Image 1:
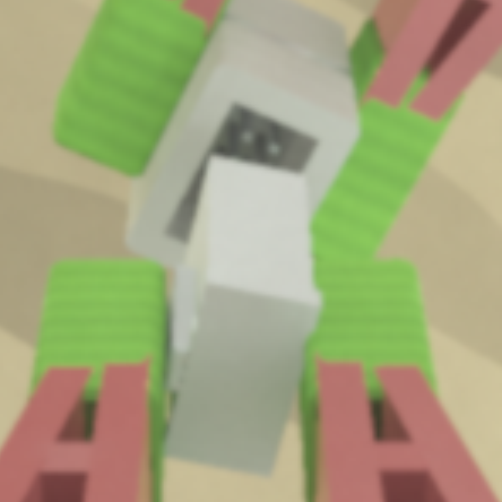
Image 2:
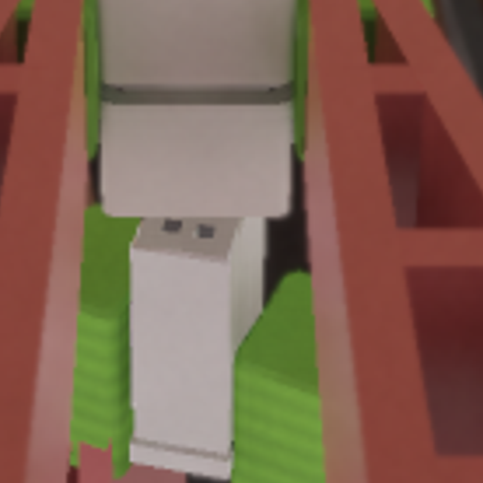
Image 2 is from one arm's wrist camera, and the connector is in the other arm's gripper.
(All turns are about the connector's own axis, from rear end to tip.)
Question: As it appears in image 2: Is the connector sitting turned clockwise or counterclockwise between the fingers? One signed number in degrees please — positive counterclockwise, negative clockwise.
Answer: 13
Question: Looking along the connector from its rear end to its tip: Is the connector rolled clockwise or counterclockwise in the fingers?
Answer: clockwise
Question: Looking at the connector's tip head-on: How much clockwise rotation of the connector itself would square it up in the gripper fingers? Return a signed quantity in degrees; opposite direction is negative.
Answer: 13
